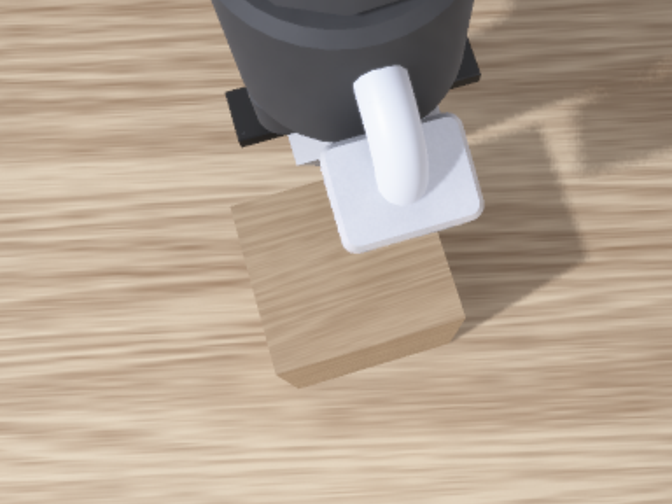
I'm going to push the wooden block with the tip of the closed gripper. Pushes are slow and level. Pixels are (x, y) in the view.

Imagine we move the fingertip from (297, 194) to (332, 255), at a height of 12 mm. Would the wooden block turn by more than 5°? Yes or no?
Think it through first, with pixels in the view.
In the view, it goes mostly down.
The center of mass is at (350, 281). Projected to the push's height, it's at (352, 292).
The push's line passes through the center of mass.
Pushing down, through the center of mass, slides it with almost no turn.
Answer: No
